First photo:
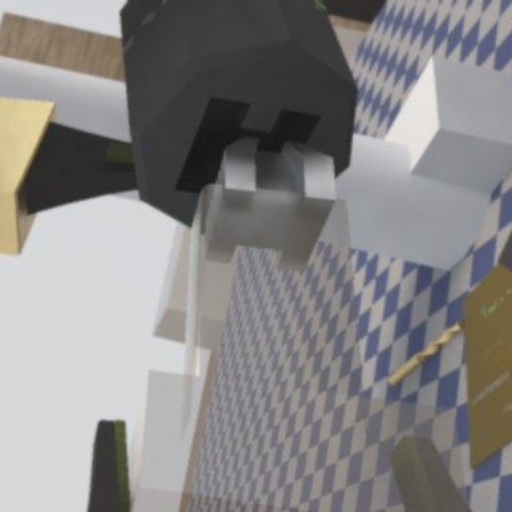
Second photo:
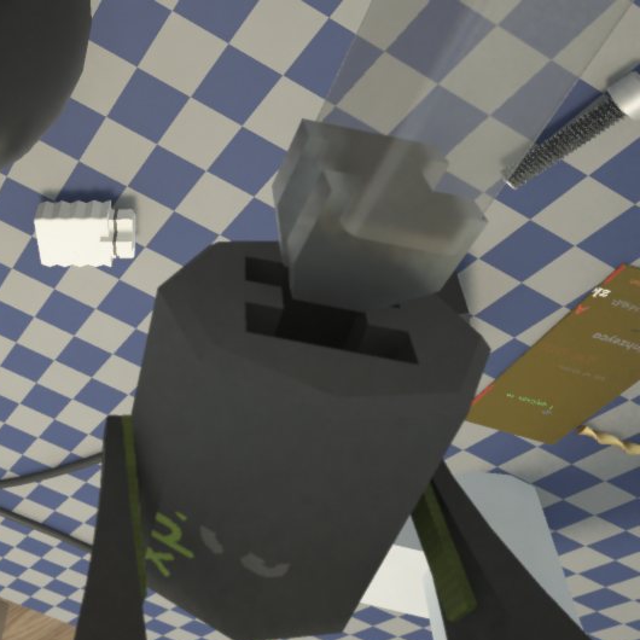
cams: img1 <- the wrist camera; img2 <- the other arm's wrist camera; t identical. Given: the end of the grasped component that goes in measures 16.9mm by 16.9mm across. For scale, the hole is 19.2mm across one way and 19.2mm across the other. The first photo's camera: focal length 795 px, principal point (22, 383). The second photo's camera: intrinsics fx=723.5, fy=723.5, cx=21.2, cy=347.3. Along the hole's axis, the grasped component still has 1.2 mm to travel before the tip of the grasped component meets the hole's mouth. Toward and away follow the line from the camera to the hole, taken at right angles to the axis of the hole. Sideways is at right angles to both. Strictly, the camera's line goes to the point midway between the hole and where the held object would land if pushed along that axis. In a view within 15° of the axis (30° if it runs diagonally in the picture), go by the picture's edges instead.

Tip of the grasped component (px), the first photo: (265, 161)
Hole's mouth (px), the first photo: (244, 154)
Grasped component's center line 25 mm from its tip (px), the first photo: (266, 270)
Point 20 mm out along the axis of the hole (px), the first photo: (261, 230)
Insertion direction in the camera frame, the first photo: [0.03, -0.78, 0.62]
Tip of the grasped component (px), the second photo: (322, 282)
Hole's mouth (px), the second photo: (323, 305)
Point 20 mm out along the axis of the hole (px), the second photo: (381, 150)
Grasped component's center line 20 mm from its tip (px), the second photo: (403, 140)
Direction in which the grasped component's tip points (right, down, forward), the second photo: [-0.16, 0.71, 0.68]
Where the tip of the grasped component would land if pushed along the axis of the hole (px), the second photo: (319, 290)
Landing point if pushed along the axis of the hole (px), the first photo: (264, 157)
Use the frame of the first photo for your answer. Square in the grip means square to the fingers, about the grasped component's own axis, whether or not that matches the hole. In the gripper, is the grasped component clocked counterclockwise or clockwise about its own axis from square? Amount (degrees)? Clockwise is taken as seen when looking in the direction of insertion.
2 degrees counterclockwise
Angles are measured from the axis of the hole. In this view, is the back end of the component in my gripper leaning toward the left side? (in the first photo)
Yes
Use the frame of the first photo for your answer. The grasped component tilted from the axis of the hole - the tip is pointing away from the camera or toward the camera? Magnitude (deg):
3 degrees toward
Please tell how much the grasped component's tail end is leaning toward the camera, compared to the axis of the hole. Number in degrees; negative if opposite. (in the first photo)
-3
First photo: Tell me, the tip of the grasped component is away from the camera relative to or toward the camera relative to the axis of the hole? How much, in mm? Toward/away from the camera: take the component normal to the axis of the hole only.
1.8 mm away
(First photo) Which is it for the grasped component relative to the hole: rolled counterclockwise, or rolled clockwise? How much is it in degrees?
9 degrees counterclockwise
